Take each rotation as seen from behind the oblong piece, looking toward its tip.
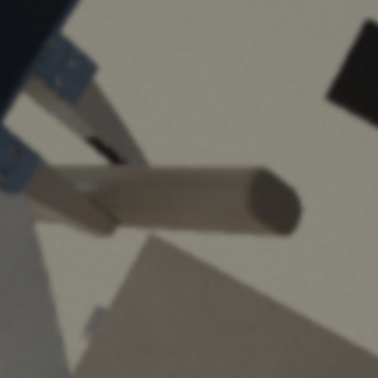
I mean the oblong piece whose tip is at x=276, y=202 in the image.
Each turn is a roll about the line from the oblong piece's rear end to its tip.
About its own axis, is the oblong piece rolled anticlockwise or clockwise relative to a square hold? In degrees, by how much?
12.4° clockwise
